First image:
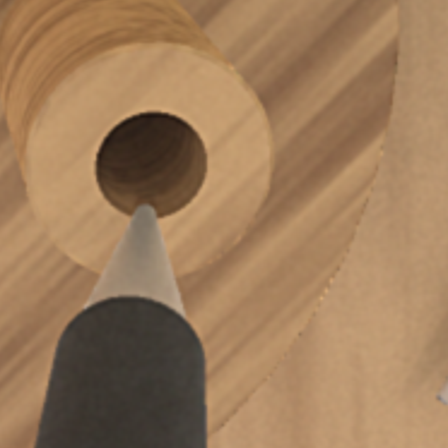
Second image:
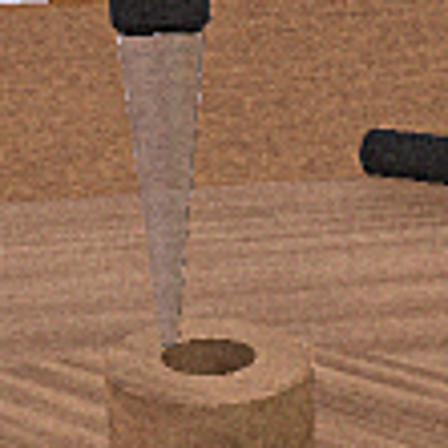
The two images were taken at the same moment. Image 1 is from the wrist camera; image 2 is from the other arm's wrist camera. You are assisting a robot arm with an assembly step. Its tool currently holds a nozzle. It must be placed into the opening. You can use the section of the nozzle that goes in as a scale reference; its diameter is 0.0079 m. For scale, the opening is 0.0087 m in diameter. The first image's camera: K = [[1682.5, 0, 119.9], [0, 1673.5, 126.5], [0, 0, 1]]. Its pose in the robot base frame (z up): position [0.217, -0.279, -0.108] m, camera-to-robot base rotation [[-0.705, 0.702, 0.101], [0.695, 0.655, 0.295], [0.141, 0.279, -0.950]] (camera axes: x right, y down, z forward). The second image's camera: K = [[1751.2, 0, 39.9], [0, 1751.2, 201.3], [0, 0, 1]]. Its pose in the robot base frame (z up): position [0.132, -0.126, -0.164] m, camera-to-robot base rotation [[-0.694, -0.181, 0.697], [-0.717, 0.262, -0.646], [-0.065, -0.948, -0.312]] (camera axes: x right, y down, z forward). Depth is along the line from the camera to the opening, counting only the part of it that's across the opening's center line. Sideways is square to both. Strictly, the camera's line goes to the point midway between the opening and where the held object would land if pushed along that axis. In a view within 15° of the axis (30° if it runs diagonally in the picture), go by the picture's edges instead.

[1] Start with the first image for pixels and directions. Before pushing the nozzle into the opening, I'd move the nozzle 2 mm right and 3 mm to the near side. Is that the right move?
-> Not yet. Tilt the nozzle's tail end 9° right and 6° to the far side, pivoting on its tip. Then make that move, and guide it straight in.
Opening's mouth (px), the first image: [151, 166]
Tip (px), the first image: [145, 214]
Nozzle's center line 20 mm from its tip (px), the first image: [135, 308]
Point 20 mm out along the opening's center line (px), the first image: [200, 258]
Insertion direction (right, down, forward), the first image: [-0.14, -0.28, 0.95]
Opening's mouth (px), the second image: [208, 356]
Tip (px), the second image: [169, 345]
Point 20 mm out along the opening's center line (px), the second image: [200, 147]
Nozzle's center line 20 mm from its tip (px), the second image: [163, 129]
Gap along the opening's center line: 1 mm
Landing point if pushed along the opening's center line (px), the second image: [169, 355]
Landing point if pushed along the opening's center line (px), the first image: [143, 210]
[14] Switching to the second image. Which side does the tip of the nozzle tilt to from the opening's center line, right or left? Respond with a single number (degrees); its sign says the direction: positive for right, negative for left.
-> -1
